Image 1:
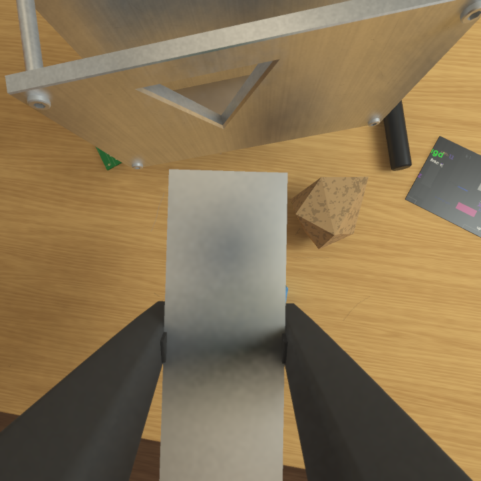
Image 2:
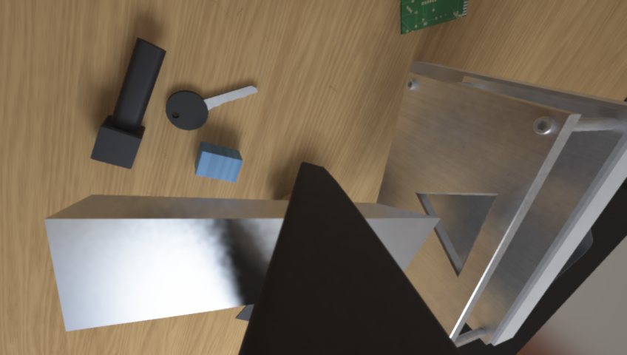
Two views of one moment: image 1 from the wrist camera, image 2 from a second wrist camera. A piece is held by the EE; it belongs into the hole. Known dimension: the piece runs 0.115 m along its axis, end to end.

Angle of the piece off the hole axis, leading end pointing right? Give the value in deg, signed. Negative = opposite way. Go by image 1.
10.3
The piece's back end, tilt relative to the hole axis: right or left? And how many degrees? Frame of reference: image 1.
Left, 10.3°
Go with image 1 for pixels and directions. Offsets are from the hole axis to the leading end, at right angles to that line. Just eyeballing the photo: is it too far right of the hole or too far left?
It's too far right.
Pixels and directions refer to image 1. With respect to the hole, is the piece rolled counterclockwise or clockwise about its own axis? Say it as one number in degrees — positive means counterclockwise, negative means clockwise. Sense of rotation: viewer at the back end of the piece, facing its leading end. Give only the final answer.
-6.1
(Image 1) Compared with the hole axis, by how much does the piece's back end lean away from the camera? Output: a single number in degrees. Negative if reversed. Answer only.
0.1
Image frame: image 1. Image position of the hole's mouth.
(213, 97)
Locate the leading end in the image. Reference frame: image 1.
(229, 179)
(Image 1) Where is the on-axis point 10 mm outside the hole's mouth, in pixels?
(217, 123)
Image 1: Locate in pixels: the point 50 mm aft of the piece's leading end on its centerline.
(225, 316)
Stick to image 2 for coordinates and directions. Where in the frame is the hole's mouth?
(452, 221)
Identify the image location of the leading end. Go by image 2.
(400, 234)
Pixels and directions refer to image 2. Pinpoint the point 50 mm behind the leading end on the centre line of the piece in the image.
(299, 238)
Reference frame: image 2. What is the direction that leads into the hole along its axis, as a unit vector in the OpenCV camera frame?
[0.92, -0.09, 0.37]
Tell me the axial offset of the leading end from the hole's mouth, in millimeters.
31.9 mm
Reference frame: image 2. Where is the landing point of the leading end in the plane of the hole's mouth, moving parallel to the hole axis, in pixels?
(453, 223)
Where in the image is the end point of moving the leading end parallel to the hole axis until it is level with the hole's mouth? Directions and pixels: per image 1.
(215, 95)
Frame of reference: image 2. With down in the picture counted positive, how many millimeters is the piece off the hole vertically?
1.4 mm
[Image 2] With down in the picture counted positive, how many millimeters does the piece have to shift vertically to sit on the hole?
-1.4 mm
